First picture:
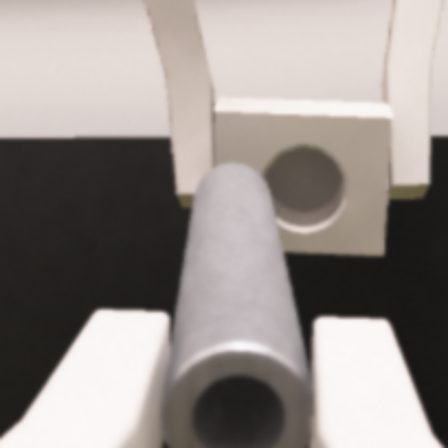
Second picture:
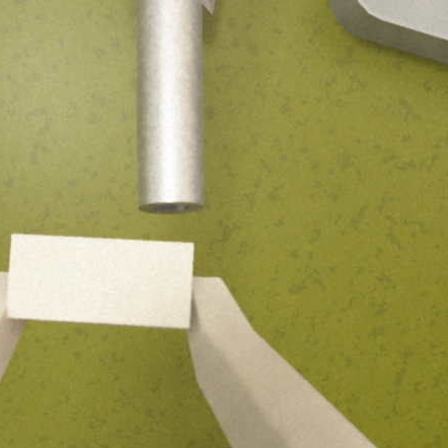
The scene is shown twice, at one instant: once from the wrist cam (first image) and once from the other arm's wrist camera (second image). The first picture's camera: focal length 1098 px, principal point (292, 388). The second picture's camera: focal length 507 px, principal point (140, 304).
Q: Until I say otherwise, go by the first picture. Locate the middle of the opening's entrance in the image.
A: (304, 189)
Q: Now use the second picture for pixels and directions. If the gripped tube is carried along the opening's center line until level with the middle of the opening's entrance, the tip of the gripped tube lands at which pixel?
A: (168, 254)
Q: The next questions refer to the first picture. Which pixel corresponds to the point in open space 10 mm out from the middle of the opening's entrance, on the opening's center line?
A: (303, 199)
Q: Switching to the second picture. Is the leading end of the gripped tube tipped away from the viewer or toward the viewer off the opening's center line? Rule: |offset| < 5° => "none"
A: none
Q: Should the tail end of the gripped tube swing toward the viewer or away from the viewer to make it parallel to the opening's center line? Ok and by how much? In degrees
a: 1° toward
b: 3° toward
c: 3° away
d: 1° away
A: c
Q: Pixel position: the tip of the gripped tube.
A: (171, 208)
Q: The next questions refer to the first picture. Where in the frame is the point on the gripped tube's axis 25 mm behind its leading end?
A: (233, 223)
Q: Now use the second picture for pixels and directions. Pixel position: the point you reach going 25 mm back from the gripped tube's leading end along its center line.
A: (169, 112)
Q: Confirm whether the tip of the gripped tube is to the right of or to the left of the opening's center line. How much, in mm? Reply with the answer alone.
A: right, 16.1 mm
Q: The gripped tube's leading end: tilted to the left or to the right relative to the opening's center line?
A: right
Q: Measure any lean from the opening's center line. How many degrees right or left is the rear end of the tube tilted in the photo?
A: 4° left.
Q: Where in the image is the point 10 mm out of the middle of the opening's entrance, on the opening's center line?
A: (109, 213)
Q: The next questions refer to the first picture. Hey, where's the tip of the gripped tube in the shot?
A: (232, 201)
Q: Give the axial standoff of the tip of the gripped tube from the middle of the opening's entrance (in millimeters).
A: 12.2 mm
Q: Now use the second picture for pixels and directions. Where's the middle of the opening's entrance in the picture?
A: (106, 251)
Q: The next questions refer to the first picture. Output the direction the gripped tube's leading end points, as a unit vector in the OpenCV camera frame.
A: [-0.06, -0.34, 0.94]
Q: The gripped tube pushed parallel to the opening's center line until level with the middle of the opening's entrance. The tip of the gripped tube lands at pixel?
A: (236, 189)
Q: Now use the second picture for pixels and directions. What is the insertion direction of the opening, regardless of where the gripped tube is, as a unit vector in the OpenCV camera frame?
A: [-0.06, 1.00, -0.06]
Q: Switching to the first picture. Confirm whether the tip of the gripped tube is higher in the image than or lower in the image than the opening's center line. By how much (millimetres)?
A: lower, 0.1 mm
